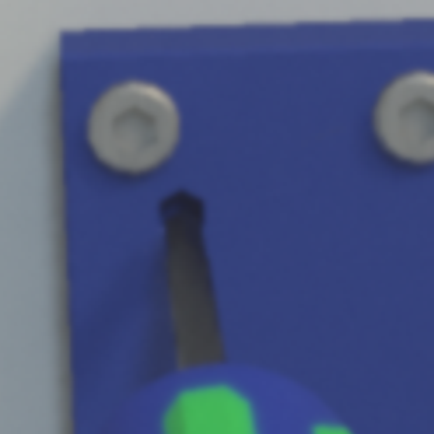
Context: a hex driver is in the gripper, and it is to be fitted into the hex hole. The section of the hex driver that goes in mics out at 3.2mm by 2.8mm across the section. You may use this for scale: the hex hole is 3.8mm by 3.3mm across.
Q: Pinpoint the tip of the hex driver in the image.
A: [182, 229]
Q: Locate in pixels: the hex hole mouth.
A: [181, 214]
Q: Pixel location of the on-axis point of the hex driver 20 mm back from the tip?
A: [193, 304]
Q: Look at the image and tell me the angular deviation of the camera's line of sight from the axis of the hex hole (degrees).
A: 15
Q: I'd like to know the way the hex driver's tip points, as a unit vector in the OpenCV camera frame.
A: [-0.03, -0.28, 0.96]
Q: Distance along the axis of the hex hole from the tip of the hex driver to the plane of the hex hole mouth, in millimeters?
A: Can't tell exactly from nearly end-on: roughly 0 to 9 mm. A look from the side would help.
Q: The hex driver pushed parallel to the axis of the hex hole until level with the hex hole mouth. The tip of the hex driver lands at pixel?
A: [181, 217]
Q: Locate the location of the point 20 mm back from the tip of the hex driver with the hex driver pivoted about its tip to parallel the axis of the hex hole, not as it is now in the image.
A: [191, 303]
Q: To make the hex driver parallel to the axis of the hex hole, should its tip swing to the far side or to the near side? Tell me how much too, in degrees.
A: 0 degrees
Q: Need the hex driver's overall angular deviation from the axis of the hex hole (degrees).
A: 0
